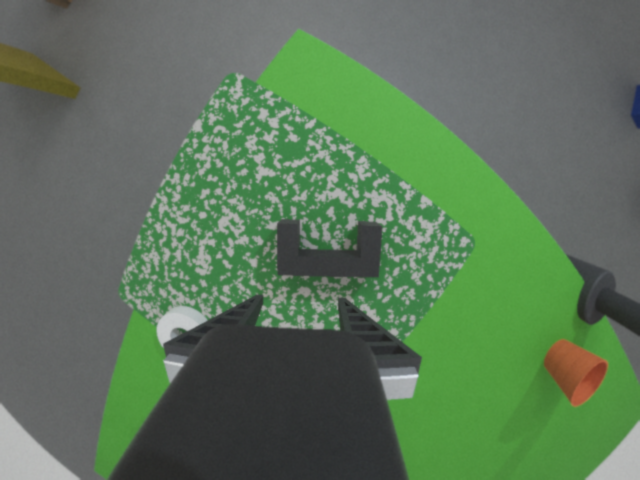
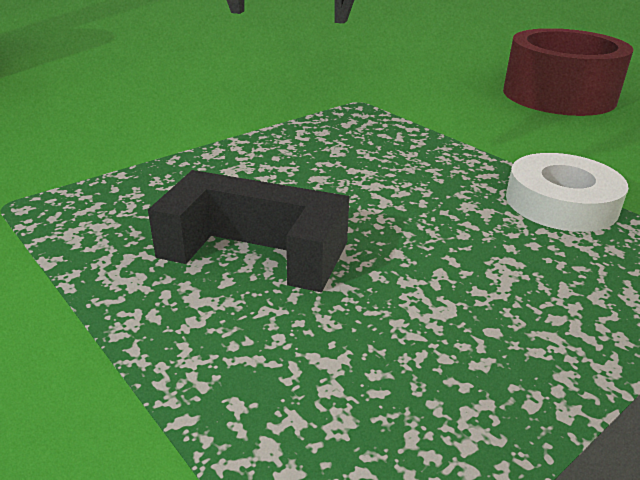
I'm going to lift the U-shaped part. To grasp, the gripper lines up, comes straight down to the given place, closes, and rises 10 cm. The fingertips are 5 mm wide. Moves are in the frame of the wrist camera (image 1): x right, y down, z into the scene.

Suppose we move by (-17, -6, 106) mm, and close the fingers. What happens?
A finger hits the U-shaped part on the way in.

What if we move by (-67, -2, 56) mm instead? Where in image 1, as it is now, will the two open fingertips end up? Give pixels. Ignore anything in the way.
(198, 280) and (249, 283)

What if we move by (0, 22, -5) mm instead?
(263, 336) and (338, 339)

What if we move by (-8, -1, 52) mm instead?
(267, 283) and (323, 285)

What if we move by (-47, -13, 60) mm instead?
(222, 267) and (274, 269)

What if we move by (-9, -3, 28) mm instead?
(259, 286) and (322, 288)

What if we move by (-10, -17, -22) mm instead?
(235, 273) and (320, 277)

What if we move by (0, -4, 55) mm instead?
(277, 279) and (333, 281)

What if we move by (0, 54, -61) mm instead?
(245, 437) and (343, 443)
